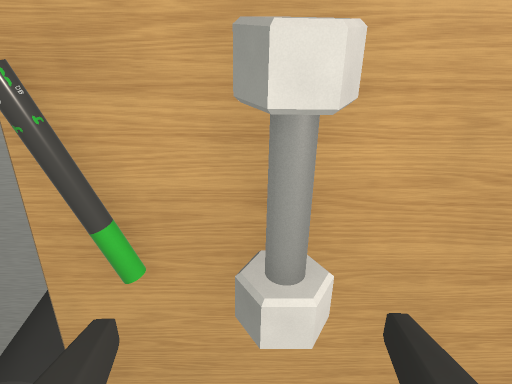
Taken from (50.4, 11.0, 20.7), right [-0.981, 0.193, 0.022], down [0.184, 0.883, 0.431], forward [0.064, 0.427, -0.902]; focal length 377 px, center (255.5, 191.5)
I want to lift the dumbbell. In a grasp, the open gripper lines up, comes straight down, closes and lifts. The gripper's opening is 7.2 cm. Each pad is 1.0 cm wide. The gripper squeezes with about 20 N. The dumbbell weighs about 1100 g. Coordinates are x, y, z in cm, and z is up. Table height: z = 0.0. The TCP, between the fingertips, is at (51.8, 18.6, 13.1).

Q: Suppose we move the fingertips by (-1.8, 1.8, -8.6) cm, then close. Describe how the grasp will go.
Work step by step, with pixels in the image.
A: Open fingertips: (219, 217) and (365, 215)
Their height above the table: 4.5 cm
Way in: clear.
Between the pads: nothing. They close 0.7 cm short of it.
Answer: The fingers miss it, and close on air.

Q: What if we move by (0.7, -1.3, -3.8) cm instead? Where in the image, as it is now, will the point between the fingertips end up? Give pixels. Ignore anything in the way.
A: (222, 221)

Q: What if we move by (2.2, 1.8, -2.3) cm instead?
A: (198, 325)

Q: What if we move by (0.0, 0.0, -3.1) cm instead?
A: (250, 258)

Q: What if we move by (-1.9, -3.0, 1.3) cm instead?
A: (315, 252)

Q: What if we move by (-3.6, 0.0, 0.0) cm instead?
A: (385, 305)

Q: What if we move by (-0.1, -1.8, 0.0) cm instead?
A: (243, 274)
